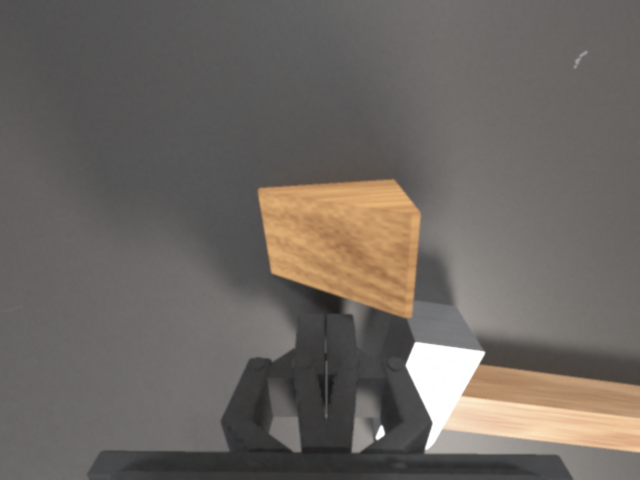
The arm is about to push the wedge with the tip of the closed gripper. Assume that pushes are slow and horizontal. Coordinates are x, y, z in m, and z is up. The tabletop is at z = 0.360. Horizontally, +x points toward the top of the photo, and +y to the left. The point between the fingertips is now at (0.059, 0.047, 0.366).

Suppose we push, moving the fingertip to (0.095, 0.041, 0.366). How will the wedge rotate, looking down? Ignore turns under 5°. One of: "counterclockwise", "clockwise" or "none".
none

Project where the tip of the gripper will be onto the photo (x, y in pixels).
(341, 259)

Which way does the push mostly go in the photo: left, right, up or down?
up
